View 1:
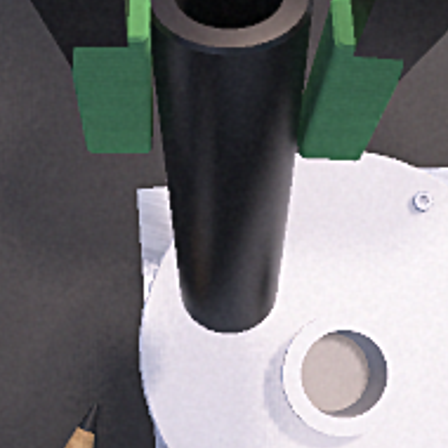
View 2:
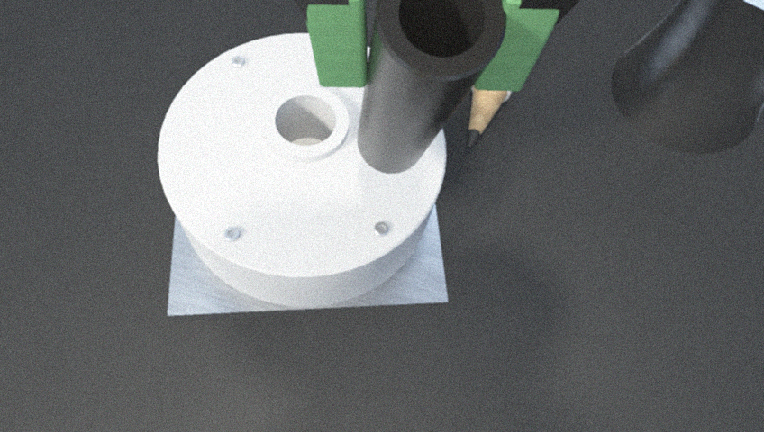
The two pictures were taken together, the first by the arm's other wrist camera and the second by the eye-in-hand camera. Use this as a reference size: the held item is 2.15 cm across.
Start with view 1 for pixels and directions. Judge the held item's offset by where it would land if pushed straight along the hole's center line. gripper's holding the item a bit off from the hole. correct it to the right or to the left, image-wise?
to the right
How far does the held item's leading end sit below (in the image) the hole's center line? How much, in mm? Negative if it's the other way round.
-19.3
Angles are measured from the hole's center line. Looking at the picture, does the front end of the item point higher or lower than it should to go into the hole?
lower
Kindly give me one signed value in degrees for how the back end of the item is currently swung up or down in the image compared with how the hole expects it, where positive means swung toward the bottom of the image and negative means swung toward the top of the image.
-20°
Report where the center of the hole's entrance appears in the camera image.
(344, 374)
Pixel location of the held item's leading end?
(228, 288)
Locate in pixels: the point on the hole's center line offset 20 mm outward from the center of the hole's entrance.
(357, 375)
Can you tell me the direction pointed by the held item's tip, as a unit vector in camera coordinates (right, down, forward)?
[0.07, 0.38, 0.92]
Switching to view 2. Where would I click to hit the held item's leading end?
(391, 140)
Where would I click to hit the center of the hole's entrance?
(305, 120)
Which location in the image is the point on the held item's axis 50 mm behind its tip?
(411, 90)
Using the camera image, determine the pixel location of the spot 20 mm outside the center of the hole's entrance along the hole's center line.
(303, 84)
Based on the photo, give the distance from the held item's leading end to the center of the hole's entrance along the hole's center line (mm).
19.0 mm
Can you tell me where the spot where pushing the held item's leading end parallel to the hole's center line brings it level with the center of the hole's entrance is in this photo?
(385, 170)
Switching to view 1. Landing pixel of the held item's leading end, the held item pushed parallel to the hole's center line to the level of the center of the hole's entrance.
(228, 295)
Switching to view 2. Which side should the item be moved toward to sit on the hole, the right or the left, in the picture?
left
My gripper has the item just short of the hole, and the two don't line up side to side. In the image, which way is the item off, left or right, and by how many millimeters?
Right, 28.7 mm
